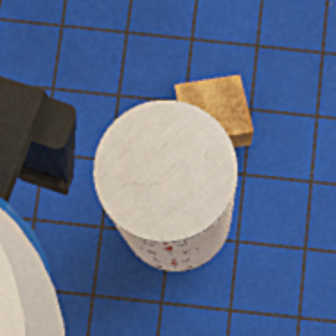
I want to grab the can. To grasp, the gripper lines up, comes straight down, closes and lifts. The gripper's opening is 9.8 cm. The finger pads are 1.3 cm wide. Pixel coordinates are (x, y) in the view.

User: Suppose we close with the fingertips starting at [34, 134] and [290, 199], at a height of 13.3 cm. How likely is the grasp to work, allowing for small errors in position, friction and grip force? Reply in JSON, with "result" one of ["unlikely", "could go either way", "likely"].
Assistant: {"result": "could go either way"}
